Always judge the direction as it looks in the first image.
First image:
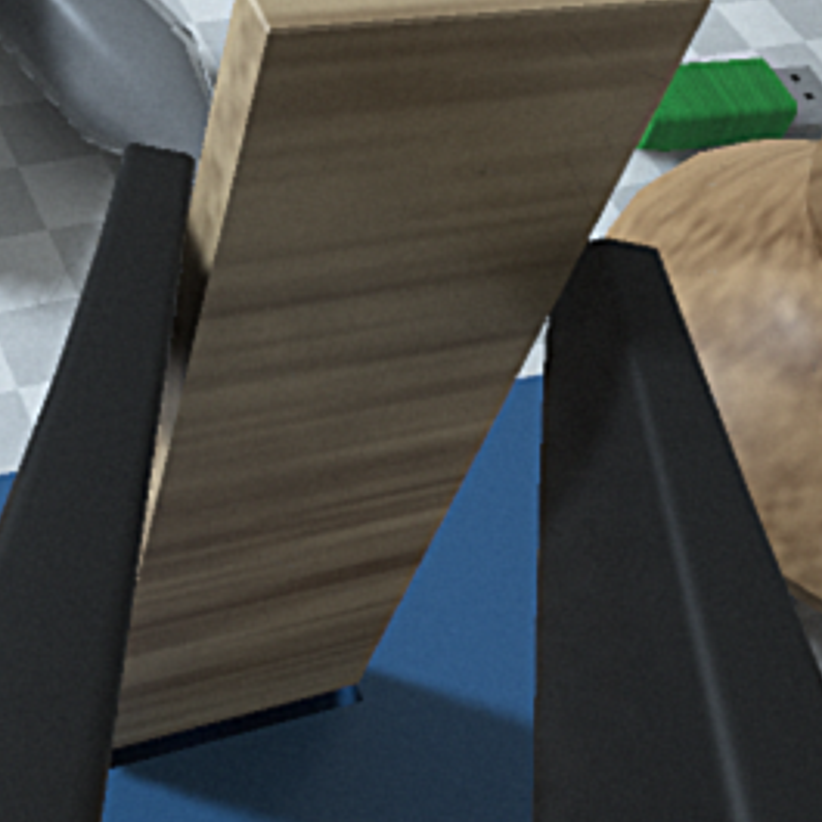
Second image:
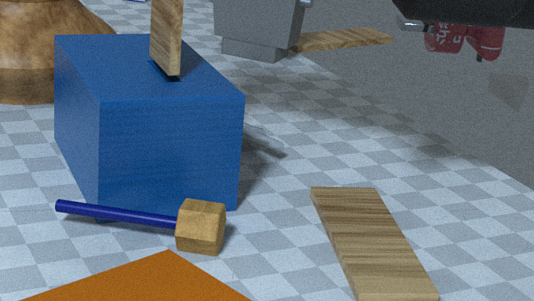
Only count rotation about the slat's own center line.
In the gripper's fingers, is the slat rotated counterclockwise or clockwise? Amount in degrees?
25 degrees counterclockwise
